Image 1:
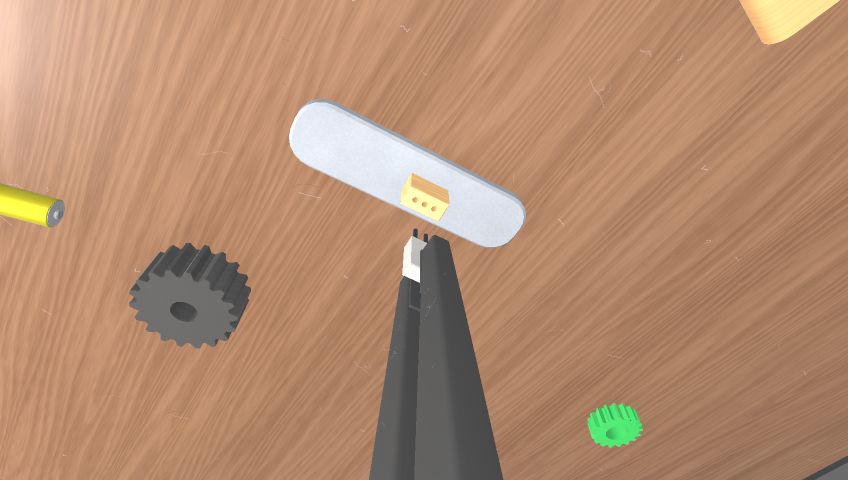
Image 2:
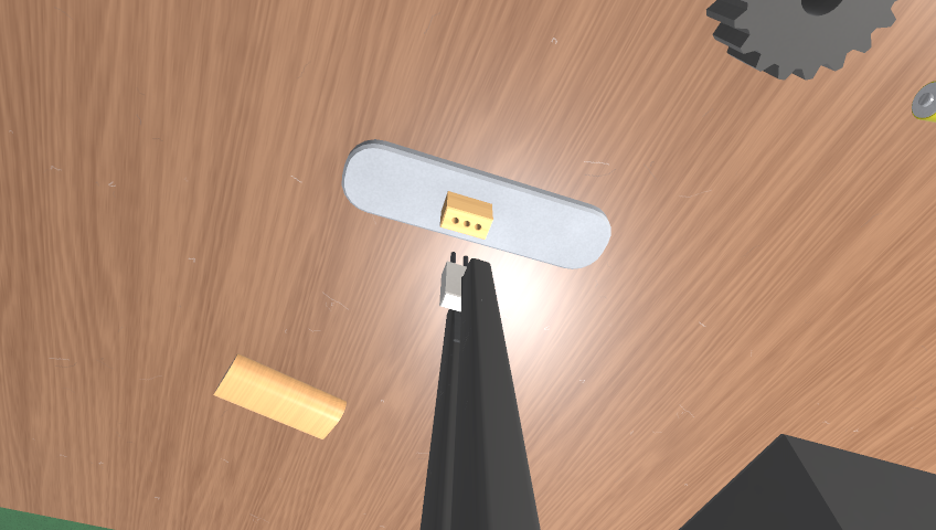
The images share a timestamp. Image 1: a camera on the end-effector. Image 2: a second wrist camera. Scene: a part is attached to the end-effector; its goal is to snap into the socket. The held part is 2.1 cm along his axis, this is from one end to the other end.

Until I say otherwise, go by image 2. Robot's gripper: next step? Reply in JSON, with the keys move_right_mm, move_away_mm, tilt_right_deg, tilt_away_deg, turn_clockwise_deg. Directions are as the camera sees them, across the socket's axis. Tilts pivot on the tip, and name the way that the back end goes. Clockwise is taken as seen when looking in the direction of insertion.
{"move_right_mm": 0.1, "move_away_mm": 0.0, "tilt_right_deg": 0, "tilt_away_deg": -1, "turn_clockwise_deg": -1}

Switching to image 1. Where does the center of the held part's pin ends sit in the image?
(425, 235)

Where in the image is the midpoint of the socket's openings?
(425, 204)

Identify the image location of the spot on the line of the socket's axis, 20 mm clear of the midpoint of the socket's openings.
(425, 238)

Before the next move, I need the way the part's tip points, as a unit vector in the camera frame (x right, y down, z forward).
[0.00, -0.55, 0.84]

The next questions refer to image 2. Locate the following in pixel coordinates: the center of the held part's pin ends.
(465, 257)

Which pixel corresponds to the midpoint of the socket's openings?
(466, 223)

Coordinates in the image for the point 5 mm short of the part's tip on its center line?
(465, 268)

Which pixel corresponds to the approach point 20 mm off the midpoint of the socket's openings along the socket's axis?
(466, 261)

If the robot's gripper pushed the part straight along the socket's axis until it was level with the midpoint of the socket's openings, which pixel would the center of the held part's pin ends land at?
(465, 223)

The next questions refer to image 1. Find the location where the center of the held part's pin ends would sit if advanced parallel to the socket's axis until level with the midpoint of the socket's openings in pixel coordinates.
(425, 204)
